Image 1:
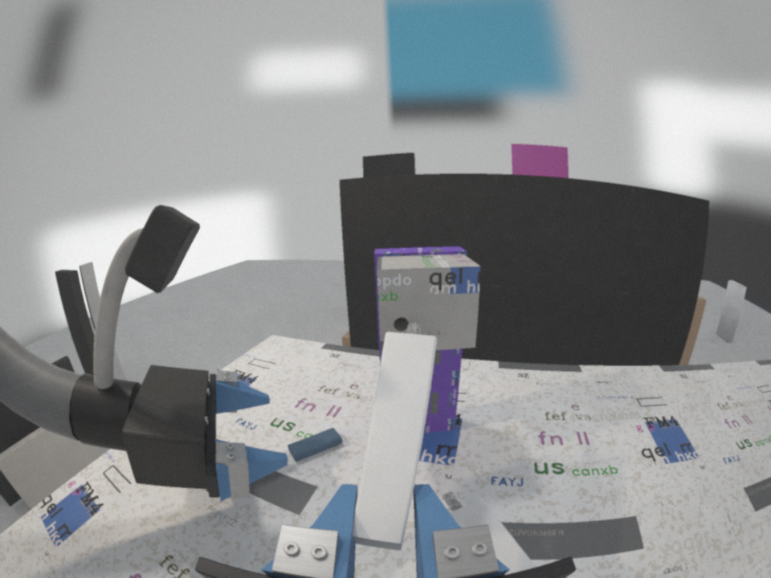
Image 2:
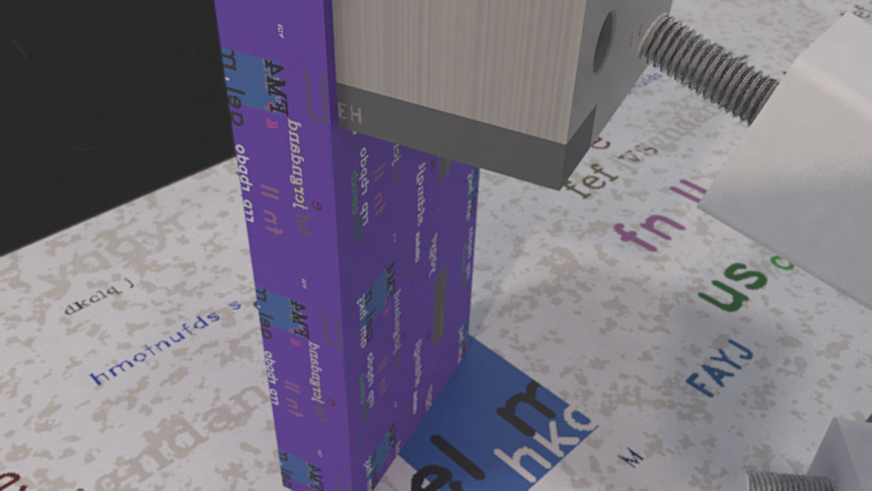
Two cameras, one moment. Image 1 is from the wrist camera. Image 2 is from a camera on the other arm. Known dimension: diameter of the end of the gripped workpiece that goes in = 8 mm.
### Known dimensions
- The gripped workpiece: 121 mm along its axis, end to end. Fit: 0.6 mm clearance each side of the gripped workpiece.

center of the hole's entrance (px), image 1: [401, 324]
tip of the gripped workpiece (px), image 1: [413, 327]
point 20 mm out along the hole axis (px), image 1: [403, 339]
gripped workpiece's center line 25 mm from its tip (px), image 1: [409, 357]
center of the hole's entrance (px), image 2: [604, 43]
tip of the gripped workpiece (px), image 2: [650, 34]
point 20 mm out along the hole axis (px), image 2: [740, 73]
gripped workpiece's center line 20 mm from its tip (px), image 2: [763, 104]
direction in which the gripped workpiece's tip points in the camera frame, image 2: [-0.76, -0.59, 0.29]
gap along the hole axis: 5.1 mm
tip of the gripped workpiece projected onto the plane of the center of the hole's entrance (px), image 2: [619, 27]
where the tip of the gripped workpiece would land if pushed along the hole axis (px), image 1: [413, 324]
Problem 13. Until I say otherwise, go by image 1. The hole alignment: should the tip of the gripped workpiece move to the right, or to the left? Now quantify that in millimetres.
7.0 mm left
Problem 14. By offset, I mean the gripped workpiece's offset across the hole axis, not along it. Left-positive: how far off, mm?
-7.0 mm
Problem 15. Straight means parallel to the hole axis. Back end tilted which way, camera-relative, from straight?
Away from the camera.
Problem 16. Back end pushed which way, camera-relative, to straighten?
Toward the camera.
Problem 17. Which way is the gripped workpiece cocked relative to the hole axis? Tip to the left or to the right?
right
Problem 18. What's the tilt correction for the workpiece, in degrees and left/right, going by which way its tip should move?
13° left
